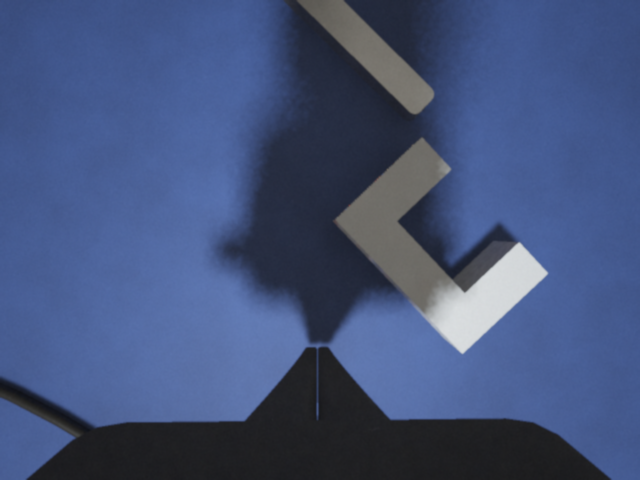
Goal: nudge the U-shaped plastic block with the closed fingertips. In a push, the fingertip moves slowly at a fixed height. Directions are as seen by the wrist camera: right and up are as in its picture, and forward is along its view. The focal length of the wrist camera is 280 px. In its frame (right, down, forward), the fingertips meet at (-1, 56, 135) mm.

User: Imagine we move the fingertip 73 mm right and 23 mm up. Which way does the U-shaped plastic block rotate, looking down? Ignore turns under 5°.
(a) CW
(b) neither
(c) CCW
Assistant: c

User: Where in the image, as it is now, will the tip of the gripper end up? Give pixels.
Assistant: (468, 308)

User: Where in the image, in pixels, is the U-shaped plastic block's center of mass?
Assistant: (426, 252)

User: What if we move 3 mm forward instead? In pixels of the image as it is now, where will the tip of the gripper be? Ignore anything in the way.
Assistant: (317, 354)

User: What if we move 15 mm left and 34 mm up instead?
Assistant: (286, 286)

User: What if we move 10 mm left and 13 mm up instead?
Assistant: (297, 329)

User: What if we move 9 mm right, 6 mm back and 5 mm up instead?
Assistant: (336, 351)
